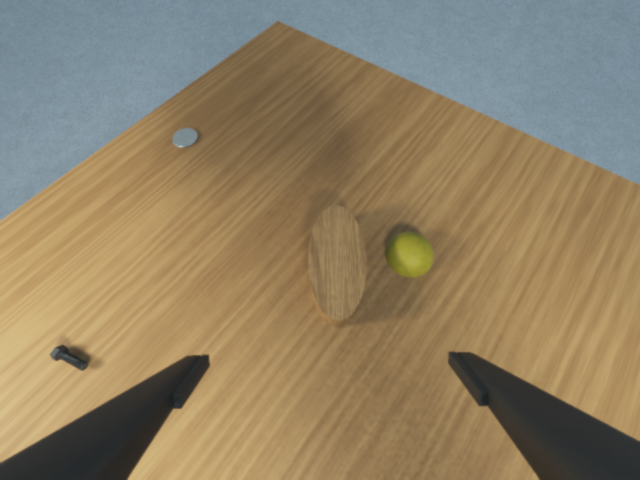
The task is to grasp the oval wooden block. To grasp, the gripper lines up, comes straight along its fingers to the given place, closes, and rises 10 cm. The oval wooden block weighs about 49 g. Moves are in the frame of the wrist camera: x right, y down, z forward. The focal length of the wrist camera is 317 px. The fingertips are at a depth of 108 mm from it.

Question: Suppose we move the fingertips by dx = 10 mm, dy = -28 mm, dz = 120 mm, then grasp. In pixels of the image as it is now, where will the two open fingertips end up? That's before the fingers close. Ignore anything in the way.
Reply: (281, 257) and (394, 255)

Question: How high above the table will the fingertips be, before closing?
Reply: 32 mm

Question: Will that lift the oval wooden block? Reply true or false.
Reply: false

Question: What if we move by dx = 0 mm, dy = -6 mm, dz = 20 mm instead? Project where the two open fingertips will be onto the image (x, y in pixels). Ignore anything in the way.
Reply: (226, 327) and (427, 324)

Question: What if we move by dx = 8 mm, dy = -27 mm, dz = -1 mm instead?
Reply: (232, 280) and (472, 276)
